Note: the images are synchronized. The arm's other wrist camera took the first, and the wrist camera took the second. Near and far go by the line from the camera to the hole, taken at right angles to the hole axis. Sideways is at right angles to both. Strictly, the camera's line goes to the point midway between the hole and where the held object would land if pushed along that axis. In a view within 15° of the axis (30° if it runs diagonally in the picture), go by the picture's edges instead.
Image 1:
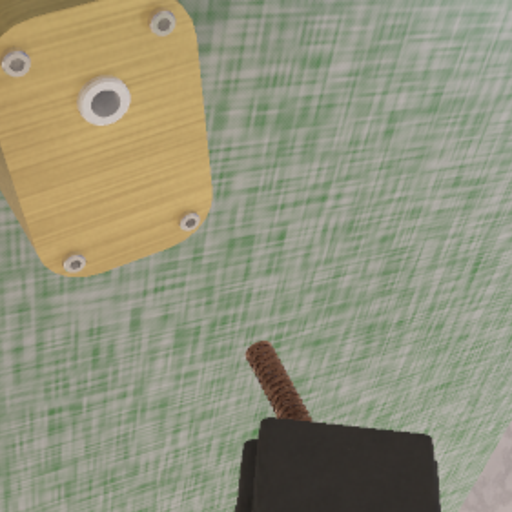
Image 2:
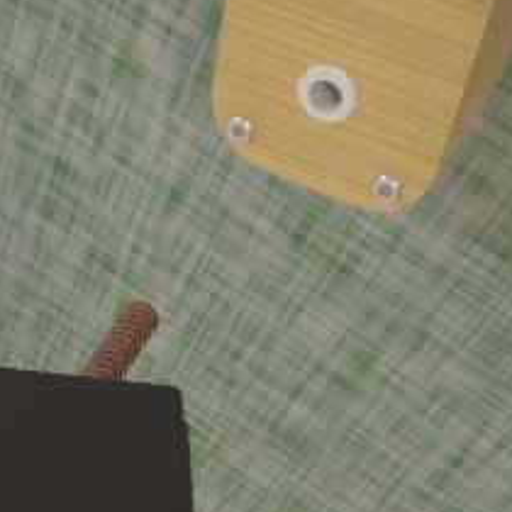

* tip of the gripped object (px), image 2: (143, 313)
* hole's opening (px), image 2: (325, 96)
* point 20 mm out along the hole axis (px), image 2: (259, 174)
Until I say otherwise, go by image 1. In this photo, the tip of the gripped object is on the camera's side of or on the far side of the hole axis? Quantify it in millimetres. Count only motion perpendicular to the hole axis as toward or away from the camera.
2.4 mm to the far side
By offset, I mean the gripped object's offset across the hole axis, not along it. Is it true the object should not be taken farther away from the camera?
Yes
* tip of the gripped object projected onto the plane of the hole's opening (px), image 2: (338, 81)
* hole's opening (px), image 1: (105, 103)
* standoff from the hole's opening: 51.8 mm
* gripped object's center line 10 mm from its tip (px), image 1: (288, 407)
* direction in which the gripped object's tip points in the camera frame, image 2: [0.42, -0.63, 0.65]
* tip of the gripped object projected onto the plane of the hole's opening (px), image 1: (101, 121)
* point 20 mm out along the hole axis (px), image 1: (161, 182)
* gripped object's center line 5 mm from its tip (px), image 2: (123, 343)
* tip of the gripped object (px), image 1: (258, 349)
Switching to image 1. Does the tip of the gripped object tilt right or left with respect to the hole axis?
right
